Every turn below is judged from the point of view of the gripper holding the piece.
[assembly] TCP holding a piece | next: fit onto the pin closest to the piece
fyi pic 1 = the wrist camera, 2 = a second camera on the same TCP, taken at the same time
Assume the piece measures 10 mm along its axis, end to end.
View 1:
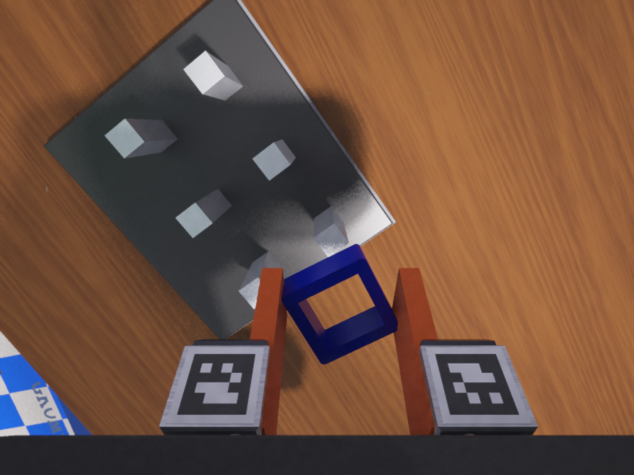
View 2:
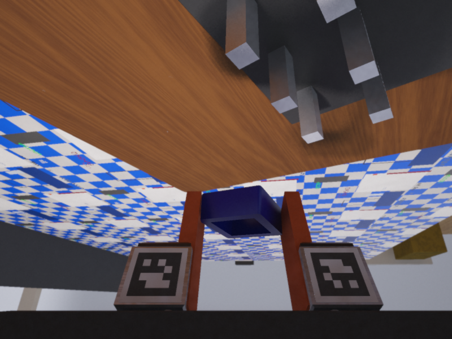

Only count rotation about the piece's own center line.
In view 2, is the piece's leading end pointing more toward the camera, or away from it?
Away
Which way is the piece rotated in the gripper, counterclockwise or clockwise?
Counterclockwise
